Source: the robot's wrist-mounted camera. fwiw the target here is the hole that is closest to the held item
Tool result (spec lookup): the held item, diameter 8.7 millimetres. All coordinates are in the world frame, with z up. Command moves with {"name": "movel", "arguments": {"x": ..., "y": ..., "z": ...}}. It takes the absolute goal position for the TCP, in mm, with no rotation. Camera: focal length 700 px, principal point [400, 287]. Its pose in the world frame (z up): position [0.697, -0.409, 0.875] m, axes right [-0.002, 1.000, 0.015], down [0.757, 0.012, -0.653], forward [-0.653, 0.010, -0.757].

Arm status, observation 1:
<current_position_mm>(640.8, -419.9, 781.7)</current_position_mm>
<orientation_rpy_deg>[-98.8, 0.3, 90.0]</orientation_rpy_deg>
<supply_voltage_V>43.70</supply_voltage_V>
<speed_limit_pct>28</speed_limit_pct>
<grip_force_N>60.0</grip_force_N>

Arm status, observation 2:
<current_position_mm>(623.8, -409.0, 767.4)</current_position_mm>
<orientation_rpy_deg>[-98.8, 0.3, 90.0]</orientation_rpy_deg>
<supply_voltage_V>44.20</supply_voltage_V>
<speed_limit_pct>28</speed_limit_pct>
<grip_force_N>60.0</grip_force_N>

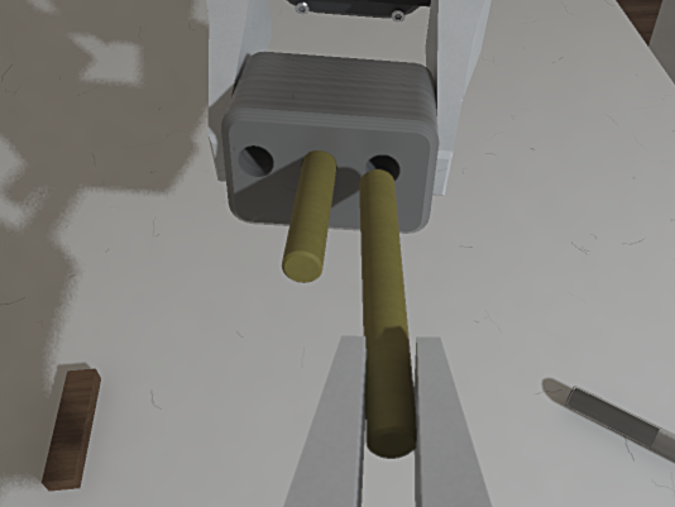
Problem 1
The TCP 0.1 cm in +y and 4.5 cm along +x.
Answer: {"name": "movel", "arguments": {"x": 668.8, "y": -408.0, "z": 767.4}}
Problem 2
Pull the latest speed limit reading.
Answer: 28%
